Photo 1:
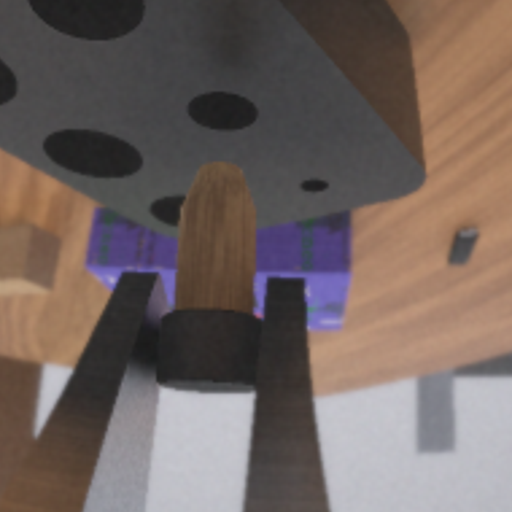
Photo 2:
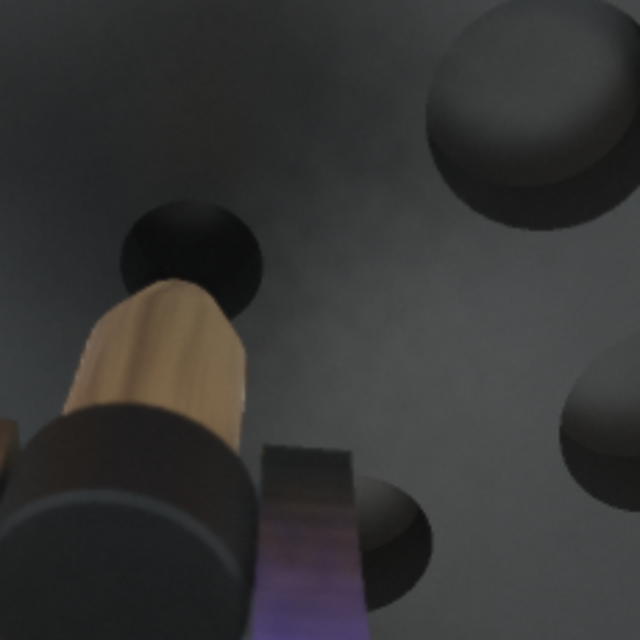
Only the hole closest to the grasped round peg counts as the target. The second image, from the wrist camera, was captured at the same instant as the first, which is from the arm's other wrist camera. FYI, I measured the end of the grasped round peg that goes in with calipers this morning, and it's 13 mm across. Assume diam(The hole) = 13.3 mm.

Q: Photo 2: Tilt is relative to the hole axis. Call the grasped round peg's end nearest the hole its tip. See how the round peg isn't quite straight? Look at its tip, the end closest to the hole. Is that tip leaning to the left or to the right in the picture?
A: Right
